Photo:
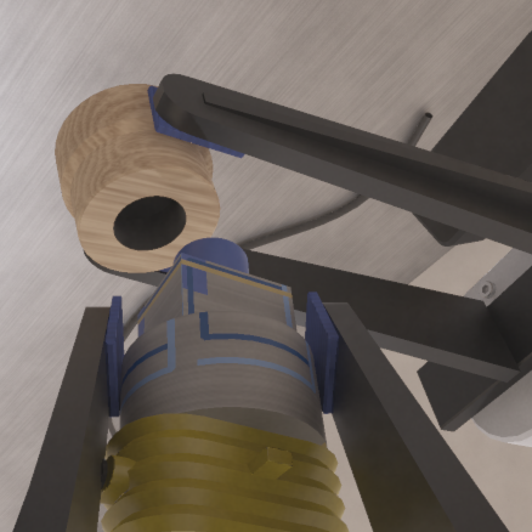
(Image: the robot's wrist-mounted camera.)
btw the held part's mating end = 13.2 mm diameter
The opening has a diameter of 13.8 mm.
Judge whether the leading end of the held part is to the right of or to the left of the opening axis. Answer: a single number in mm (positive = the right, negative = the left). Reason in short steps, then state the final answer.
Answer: Tip at (210, 262), opening at (150, 224)
Gap along the axis ≈ 11.6 mm
Pushed straight in, it lands at (195, 217)
Its miss has a component of 45.2 px to the right
Scale that way ≈ 5.4 px/mm
Offset = 45.2 / 5.4 = 8.4 mm
Answer: 8.4
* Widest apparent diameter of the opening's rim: 75 px
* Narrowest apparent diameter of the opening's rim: 53 px
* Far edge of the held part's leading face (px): (216, 285)
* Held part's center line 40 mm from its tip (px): (222, 466)
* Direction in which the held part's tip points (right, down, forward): [-0.01, -0.80, 0.60]
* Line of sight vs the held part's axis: 48°
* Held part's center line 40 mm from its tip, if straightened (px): (276, 460)
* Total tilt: 11°
